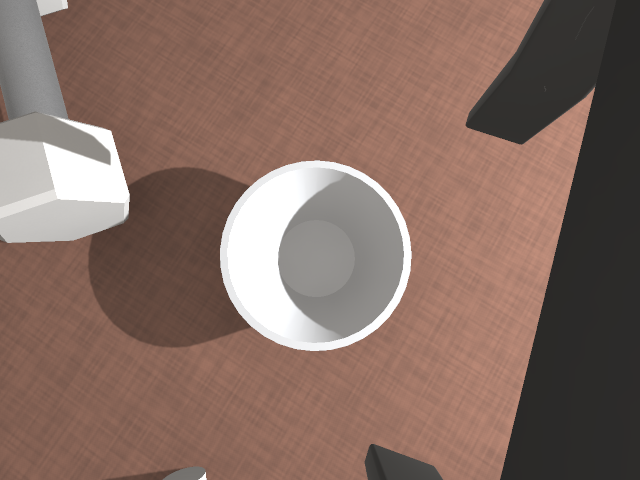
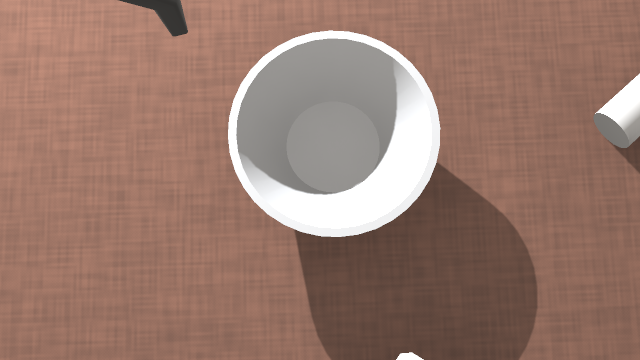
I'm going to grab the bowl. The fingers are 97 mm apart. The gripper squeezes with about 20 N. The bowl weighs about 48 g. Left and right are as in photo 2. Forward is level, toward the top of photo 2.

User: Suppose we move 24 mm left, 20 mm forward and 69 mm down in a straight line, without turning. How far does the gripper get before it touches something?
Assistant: All the way
